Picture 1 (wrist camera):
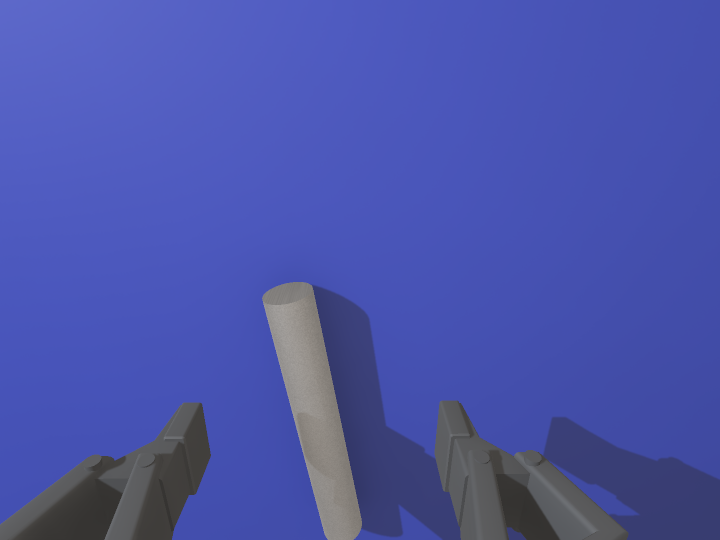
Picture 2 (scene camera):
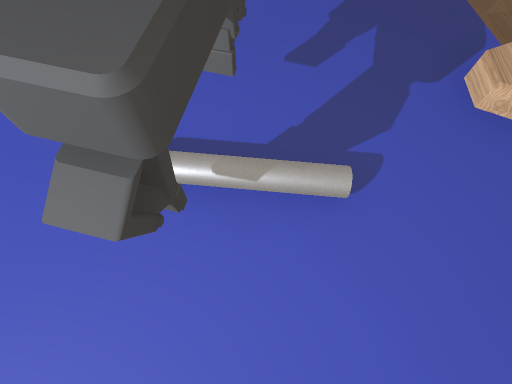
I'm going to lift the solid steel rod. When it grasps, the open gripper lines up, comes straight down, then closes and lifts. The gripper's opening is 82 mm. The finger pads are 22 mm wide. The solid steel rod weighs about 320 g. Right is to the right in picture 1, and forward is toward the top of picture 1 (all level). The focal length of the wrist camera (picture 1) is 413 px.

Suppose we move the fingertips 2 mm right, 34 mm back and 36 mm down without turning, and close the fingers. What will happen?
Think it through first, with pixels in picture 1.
Open fingertips: [246, 428] and [420, 427]
Their height above the table: 5 mm
Way in: clear.
The fingers overlap it by 15 mm from their tips.
Width at the pads: 22 mm
Once gripped, the pads press on it head-on.
Weight: about 320 g
Center of mass: [318, 424], 6 mm horizontally from the middle of where it's gripped
The pads can hold that.
Answer: It's held firmly, and lifts cleanly.

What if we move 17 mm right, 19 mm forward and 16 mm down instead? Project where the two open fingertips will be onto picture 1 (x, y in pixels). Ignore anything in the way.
[259, 357] and [476, 355]

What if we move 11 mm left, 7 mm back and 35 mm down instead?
[209, 384] and [395, 382]
